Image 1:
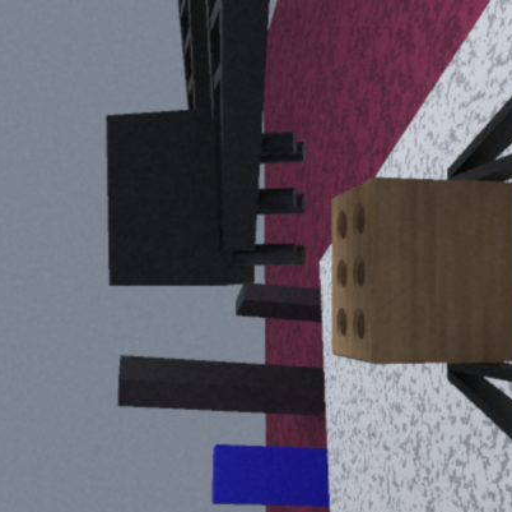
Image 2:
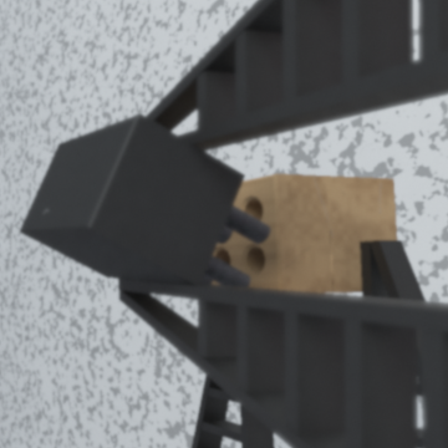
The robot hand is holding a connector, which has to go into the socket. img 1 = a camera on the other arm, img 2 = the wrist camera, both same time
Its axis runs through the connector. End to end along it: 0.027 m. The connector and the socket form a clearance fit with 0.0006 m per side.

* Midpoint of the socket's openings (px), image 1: [349, 273]
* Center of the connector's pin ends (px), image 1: [299, 201]
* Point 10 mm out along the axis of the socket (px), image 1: [288, 273]
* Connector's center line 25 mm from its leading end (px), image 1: [145, 205]
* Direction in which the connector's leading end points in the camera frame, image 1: [0.97, 0.01, -0.25]
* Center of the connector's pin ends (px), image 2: [215, 258]
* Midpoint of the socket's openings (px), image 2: [219, 238]
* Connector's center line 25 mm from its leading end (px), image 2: [85, 186]
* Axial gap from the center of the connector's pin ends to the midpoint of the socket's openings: 9 mm
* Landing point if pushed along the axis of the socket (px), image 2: [265, 258]
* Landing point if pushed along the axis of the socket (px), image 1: [358, 203]

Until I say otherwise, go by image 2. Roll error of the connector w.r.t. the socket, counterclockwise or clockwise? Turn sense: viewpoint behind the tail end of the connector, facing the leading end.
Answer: Clockwise

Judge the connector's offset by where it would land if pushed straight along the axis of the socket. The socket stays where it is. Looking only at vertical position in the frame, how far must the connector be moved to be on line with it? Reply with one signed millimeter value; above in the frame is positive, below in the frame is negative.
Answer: +3 mm

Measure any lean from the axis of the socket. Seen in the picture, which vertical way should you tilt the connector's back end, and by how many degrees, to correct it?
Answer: Down, 25.3°

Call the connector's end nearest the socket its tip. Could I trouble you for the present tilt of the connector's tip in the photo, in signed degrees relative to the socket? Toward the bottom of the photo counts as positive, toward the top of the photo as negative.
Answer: +25.3°

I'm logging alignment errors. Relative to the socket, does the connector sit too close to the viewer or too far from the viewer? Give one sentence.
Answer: It sits too close to the viewer.
